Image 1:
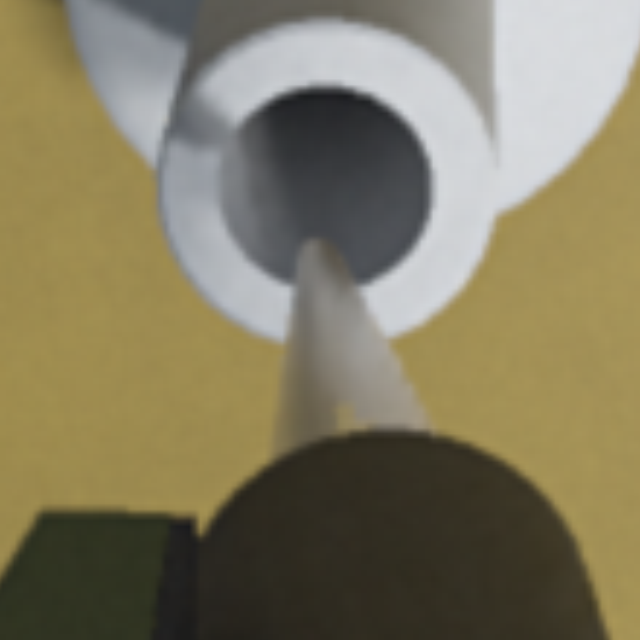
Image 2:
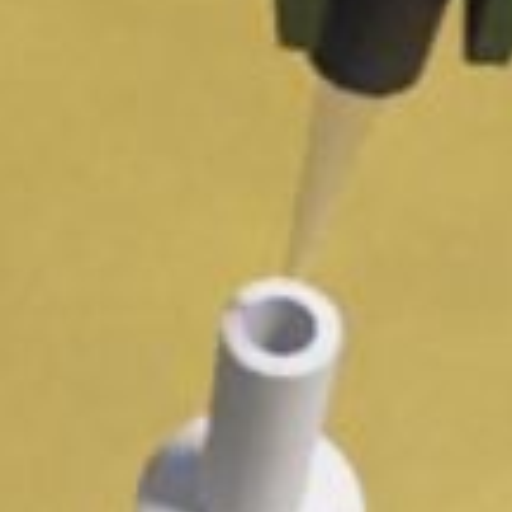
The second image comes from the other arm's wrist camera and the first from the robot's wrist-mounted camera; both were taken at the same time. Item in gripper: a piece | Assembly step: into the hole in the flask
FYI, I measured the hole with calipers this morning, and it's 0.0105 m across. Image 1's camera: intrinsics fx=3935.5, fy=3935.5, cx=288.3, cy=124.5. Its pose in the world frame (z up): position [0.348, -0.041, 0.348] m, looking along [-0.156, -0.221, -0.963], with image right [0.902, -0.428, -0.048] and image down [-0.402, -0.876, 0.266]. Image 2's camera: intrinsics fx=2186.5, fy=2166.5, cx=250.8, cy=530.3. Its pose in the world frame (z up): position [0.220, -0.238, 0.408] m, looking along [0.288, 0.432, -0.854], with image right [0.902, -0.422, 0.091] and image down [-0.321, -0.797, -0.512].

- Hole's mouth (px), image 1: [325, 189]
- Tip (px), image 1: [318, 259]
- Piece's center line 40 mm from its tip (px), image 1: [378, 591]
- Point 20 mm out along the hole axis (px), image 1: [307, 318]
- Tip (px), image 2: [290, 273]
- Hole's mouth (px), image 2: [280, 325]
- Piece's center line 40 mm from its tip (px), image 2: [358, 69]
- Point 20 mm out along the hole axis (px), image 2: [296, 235]
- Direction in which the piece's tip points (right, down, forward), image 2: [-0.18, 0.51, 0.84]
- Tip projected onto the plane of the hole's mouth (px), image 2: [281, 325]
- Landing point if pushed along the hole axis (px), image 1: [328, 187]
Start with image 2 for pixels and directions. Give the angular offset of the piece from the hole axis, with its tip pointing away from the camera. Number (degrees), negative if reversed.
-1
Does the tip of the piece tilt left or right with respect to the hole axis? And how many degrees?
Left, 5°
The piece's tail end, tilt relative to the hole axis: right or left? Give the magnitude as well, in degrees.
Right, 5°
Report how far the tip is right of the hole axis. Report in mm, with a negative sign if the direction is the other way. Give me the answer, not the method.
0.1
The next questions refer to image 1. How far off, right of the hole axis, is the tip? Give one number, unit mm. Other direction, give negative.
0.1
